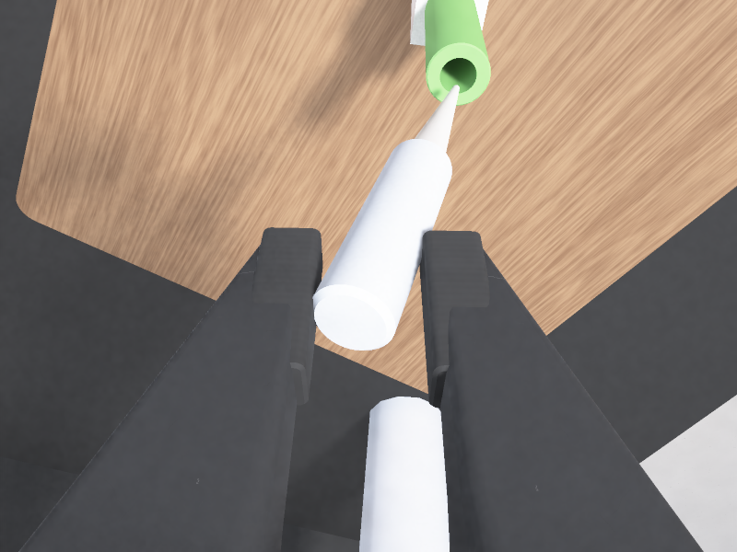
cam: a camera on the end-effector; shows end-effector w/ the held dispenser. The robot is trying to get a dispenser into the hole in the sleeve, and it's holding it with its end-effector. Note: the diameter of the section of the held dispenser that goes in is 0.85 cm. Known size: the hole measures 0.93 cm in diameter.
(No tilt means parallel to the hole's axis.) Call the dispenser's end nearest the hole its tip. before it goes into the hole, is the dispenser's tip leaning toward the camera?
no
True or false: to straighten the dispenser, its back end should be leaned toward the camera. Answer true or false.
false
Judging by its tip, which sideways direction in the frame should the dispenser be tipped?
Left
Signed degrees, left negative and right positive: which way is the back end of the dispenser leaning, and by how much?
-13°
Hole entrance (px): (458, 76)
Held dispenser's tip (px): (456, 88)
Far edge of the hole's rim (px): (460, 93)
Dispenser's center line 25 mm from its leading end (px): (435, 134)
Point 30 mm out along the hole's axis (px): (465, 131)
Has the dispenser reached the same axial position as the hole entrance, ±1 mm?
No
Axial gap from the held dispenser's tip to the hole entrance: 7 mm
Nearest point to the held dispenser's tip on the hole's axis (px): (459, 87)
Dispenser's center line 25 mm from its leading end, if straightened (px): (461, 137)
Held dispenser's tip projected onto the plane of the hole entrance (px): (454, 76)
